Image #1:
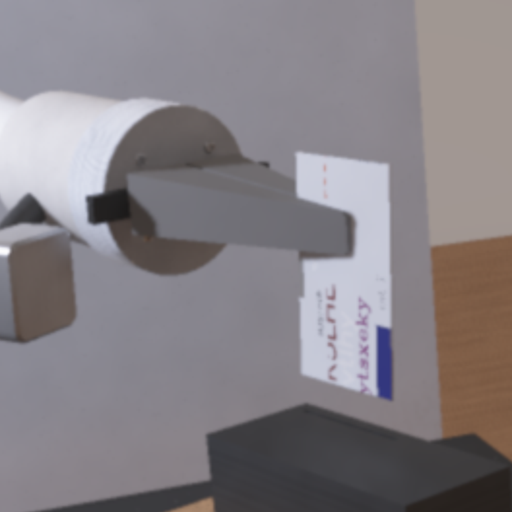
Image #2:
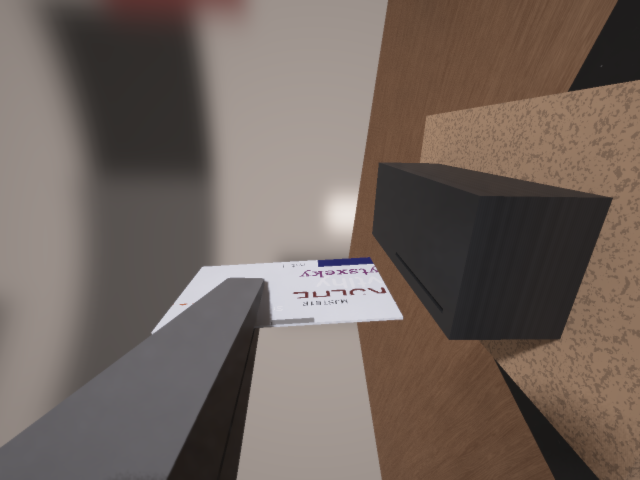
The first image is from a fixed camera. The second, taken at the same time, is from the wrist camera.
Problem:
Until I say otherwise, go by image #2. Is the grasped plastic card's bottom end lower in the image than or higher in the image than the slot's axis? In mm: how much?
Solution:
2.4 mm lower
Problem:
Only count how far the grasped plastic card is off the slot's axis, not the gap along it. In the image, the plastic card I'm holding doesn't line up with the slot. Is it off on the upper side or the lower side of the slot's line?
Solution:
lower
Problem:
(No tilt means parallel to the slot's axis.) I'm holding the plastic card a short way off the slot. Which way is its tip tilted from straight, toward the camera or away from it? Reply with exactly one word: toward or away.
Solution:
toward
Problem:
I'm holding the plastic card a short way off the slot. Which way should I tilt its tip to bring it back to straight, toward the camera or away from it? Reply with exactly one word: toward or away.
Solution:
away
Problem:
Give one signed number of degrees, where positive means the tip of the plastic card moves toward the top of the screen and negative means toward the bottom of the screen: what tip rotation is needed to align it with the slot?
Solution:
-3
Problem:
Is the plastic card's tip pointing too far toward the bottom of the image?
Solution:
No
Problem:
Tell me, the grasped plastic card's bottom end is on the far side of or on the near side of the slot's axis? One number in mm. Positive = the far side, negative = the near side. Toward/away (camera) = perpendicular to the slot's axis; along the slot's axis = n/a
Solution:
-0.8
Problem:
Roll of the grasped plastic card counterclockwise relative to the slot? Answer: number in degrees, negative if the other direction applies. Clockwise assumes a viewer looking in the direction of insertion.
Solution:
0
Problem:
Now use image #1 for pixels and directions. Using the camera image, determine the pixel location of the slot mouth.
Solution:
(348, 424)
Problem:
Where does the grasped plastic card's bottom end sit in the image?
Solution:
(346, 387)
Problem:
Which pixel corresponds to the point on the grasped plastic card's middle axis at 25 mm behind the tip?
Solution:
(345, 322)
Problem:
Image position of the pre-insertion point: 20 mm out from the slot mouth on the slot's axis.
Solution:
(344, 373)
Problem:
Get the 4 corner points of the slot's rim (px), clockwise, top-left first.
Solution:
(303, 411), (307, 410), (396, 438), (392, 439)
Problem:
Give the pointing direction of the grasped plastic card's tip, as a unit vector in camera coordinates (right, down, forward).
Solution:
[0.01, 0.97, 0.23]
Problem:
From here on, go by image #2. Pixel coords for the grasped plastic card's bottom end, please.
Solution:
(383, 282)
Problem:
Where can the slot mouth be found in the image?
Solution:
(414, 276)
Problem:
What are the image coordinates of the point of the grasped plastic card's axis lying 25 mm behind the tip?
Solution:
(325, 285)
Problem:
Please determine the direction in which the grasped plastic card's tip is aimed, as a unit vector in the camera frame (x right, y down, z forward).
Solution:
[1.00, -0.06, 0.01]
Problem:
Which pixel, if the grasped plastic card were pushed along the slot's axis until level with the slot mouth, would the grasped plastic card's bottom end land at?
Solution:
(415, 282)
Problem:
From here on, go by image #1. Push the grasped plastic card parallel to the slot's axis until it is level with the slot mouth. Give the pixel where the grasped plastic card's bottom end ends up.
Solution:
(349, 422)
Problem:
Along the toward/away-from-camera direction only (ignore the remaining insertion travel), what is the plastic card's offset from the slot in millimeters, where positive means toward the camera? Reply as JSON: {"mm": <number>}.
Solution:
{"mm": -2.5}
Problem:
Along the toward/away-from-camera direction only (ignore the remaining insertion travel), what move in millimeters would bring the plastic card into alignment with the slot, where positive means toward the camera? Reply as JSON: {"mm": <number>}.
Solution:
{"mm": 2.5}
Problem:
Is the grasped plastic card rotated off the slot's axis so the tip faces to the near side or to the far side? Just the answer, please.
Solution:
Near side
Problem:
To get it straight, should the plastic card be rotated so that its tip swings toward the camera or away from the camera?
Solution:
Away from the camera
